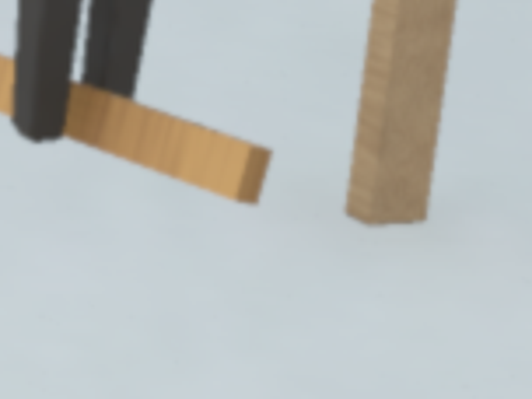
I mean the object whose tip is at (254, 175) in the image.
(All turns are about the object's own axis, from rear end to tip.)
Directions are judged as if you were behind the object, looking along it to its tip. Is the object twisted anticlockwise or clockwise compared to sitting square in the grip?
anticlockwise
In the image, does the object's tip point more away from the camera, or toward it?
toward
